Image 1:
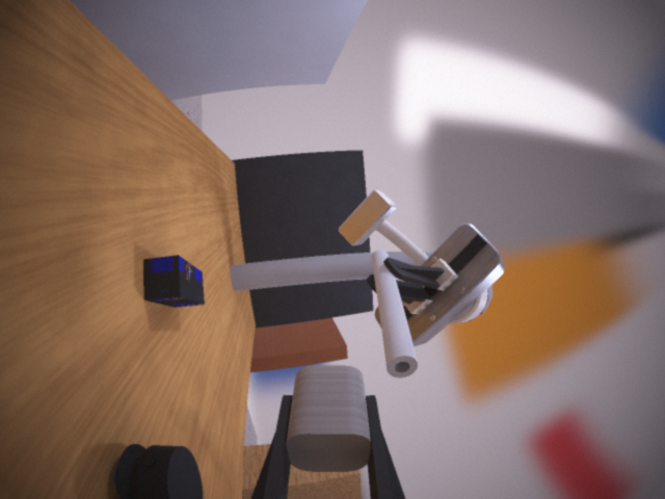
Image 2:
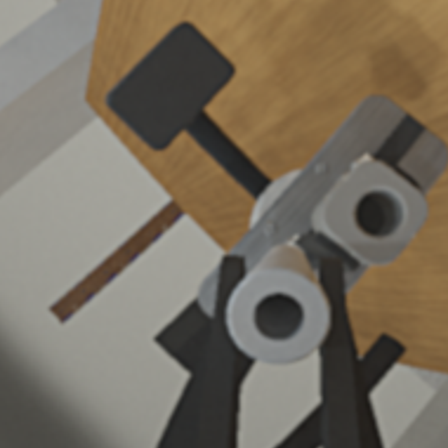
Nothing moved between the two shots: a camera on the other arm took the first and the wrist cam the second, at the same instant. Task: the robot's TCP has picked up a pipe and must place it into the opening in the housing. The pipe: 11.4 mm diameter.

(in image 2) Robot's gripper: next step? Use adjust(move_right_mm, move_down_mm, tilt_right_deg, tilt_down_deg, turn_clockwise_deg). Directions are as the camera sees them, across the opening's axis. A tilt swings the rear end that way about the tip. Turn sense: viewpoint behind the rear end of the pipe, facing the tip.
adjust(25.1, -13.9, 3, -2, 0)
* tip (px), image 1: (402,367)
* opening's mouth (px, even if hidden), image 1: (327,389)
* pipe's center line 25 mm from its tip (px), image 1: (394,326)
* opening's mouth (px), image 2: (380,213)
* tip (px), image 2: (285,265)
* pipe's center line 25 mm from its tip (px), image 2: (284,272)
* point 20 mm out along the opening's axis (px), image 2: (396,208)
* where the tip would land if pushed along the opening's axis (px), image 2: (285,265)
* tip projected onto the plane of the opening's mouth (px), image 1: (402,368)
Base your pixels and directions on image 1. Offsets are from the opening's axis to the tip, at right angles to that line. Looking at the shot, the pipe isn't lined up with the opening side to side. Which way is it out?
Right
